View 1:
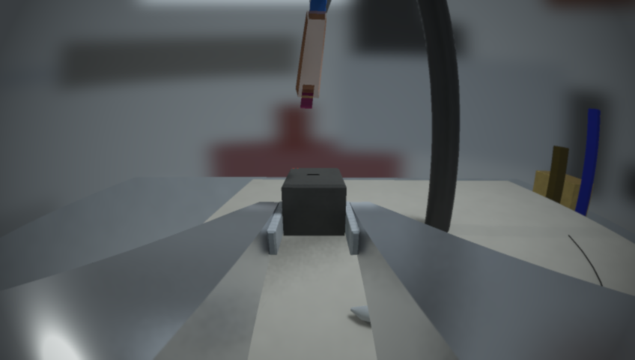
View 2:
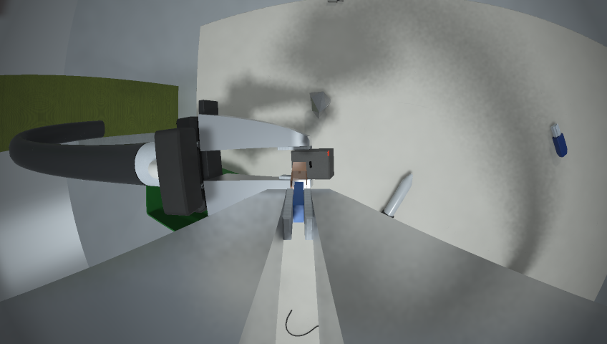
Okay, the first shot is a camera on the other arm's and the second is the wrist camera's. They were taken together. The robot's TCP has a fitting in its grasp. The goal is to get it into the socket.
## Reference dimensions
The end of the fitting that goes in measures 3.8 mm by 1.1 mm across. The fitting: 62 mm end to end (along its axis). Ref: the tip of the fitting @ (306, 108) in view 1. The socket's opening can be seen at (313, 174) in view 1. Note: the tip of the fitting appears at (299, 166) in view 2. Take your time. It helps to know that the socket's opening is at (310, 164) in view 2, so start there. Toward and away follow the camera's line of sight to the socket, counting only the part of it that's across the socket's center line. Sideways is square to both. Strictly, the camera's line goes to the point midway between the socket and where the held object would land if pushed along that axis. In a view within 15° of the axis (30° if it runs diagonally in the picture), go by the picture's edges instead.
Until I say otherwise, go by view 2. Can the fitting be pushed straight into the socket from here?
Not yet. Tilt the fitting's back end 12.2 degrees toward the top of the picture and 14.2 degrees away from the viewer, pivoting on its tip. Turn it 3.1 degrees anticlockwise, as seen from its back end. Move the fitting 2 mm toward the bottom of the picture and 1 mm away from the viewer. Then push it straight in.
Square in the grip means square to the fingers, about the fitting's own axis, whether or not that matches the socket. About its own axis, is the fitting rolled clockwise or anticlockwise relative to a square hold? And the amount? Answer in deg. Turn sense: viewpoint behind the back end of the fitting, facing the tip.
Hard to tell from this view: probably between 30.0 degrees clockwise and 11.0 degrees anticlockwise. I'd look again from closer, or from another side.
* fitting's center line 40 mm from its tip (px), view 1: (317, 14)
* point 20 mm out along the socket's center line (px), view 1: (313, 114)
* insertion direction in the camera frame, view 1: [0.00, 0.97, 0.24]
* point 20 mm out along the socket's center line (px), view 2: (300, 169)
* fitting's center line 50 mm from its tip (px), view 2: (298, 199)
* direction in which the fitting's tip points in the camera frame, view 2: [-0.01, -0.25, 0.97]
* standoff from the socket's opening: 22 mm
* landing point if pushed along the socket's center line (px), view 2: (310, 161)
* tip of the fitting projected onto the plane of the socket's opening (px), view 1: (306, 174)
